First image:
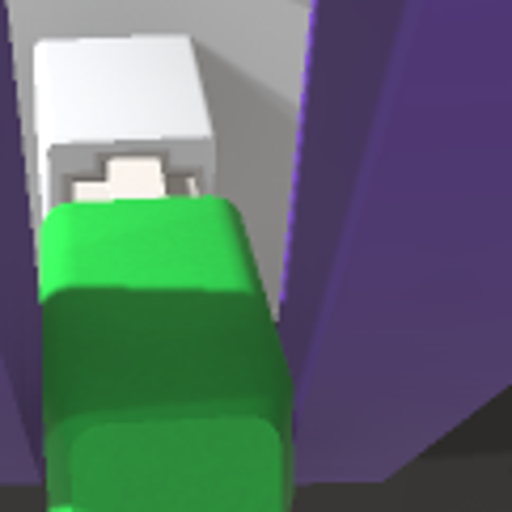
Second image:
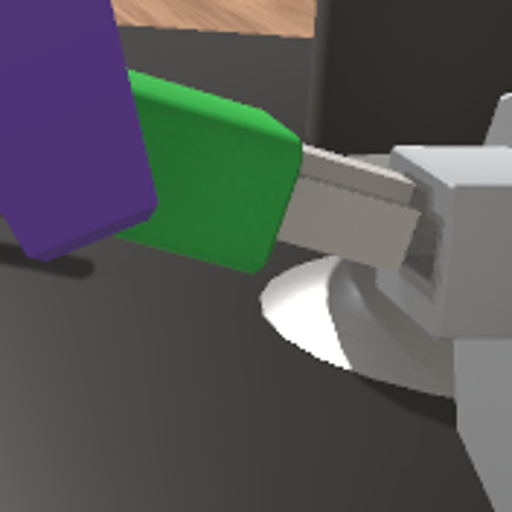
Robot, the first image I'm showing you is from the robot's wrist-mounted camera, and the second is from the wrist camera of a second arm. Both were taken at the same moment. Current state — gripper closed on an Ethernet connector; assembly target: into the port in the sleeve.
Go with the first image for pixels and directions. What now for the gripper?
Tilt the Ethernet connector's tail end 15° farther from the camera, pivoting on its tip. Move the Ethernet connector 1.3 mm farther from the camera. Then slide it straight in.
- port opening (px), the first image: [132, 206]
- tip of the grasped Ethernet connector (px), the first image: [134, 210]
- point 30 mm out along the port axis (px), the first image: [164, 408]
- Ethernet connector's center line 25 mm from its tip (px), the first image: [150, 317]
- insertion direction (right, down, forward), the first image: [-0.13, -0.64, 0.76]
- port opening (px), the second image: [412, 239]
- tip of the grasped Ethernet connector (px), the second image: [391, 228]
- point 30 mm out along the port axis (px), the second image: [136, 239]
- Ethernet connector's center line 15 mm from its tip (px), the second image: [261, 190]
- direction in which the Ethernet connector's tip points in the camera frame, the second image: [0.92, 0.28, 0.29]
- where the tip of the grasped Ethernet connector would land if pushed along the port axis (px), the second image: [413, 228]
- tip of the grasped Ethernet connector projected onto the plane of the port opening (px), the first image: [132, 196]
